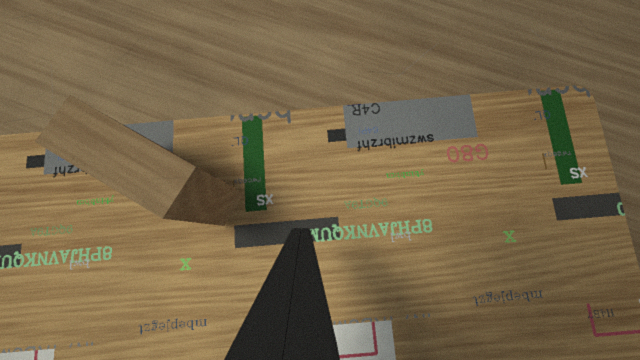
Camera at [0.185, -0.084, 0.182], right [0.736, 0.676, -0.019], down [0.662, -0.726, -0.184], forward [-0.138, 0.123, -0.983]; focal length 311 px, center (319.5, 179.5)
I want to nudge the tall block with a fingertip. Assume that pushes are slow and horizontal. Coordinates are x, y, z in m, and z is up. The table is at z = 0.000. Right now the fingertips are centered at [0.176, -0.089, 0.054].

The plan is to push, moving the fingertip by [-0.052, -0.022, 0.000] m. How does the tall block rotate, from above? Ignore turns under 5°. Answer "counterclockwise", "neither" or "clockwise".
neither
